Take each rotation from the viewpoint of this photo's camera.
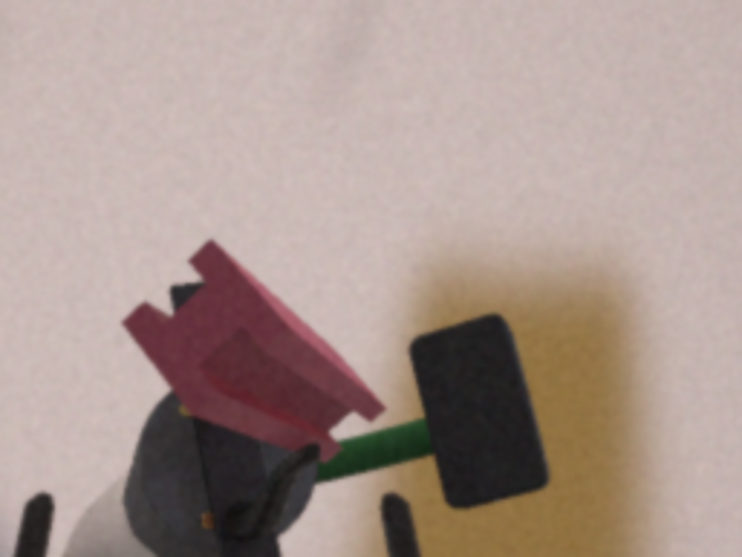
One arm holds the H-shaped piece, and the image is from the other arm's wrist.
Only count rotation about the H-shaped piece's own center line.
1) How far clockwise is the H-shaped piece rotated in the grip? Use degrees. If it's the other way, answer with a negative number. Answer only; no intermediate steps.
-27
